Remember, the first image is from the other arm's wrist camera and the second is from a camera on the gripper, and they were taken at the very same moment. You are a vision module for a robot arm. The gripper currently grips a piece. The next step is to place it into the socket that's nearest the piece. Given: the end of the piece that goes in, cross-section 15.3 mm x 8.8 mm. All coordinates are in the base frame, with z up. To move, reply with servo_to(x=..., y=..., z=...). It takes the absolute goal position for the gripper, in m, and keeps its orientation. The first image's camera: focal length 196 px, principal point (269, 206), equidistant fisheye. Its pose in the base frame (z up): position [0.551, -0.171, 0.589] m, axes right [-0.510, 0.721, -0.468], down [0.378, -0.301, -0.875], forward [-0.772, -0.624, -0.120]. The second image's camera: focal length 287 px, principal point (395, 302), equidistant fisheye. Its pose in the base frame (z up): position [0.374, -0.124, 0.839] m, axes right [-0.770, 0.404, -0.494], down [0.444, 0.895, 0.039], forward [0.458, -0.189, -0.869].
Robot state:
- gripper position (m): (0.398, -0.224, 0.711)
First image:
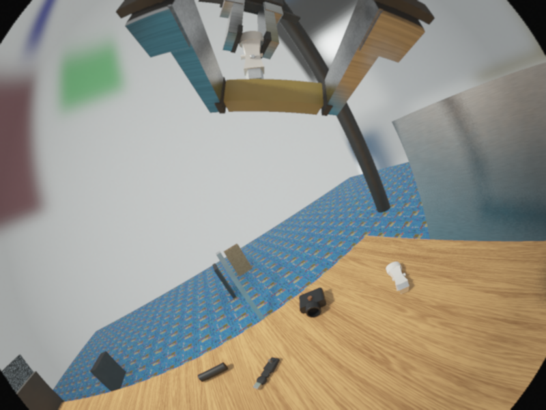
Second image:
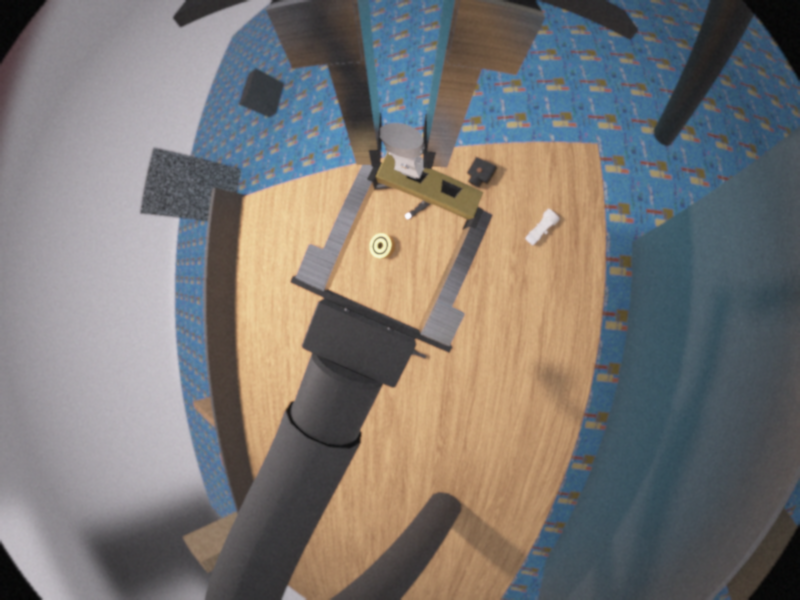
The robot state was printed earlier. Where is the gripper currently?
(0.398, -0.224, 0.711)
